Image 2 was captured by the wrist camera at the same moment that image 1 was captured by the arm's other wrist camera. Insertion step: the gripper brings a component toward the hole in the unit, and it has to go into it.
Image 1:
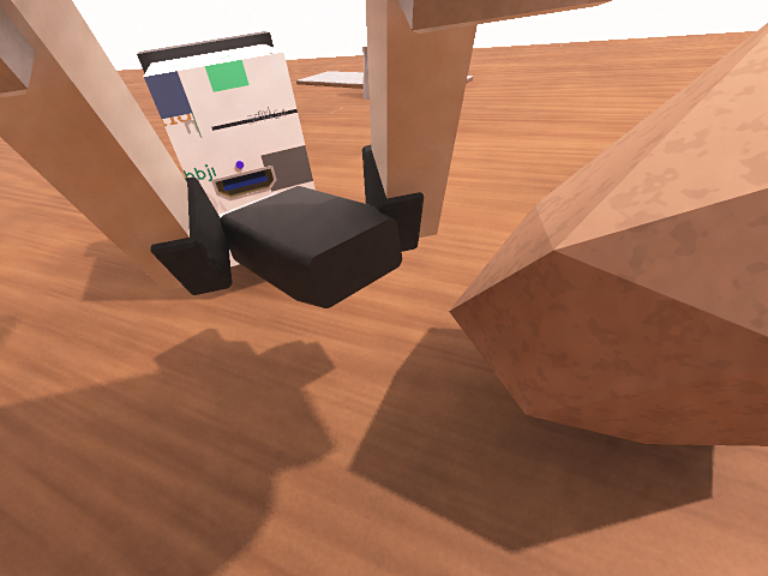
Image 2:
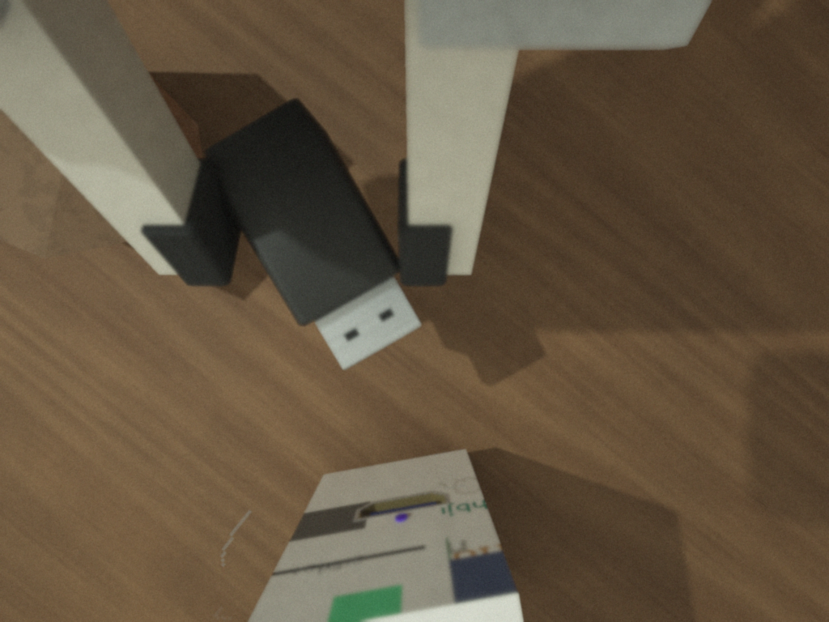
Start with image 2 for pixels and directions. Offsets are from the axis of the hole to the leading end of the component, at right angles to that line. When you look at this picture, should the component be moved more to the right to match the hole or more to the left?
left

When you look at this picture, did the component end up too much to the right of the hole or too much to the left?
right

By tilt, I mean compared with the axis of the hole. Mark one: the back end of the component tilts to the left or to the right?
left

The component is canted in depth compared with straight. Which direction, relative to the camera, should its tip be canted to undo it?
Toward the camera

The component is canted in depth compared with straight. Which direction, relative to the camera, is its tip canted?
Away from the camera

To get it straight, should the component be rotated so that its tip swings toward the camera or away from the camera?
Toward the camera

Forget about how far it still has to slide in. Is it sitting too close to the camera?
Yes

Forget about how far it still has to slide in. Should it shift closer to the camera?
No
